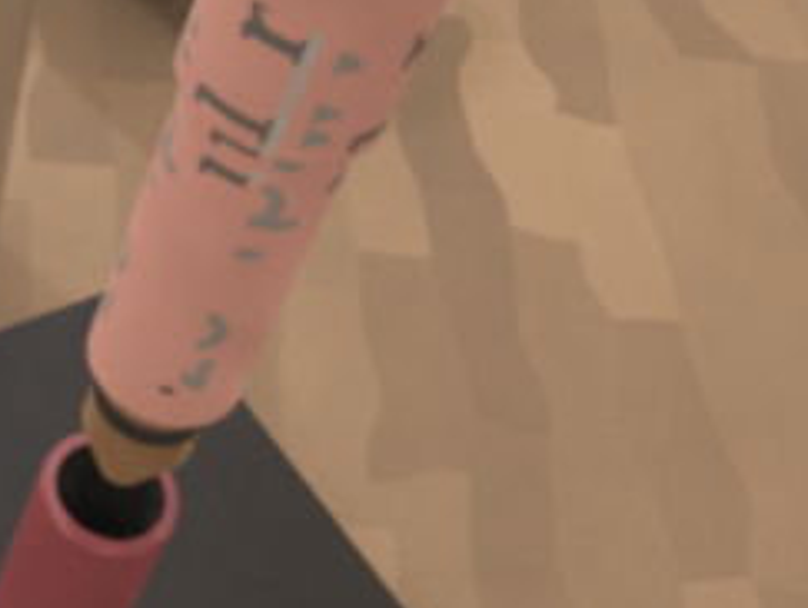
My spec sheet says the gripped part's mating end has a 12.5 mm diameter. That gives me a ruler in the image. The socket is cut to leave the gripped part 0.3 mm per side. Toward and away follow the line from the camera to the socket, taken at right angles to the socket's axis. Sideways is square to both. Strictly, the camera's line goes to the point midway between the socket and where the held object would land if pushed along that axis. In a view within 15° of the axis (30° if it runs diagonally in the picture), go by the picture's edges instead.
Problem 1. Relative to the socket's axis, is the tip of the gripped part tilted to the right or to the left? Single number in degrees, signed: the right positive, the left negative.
1
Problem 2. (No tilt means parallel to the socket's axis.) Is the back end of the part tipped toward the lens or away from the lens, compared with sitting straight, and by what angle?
Away from the lens, 2°
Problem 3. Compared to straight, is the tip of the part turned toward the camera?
Yes
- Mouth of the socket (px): (110, 489)
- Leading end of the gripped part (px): (121, 465)
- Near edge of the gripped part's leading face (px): (114, 482)
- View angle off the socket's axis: 36°
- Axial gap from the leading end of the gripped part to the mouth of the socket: 0.0050 m
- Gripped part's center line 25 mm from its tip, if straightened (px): (184, 329)
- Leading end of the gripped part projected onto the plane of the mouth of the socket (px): (110, 489)
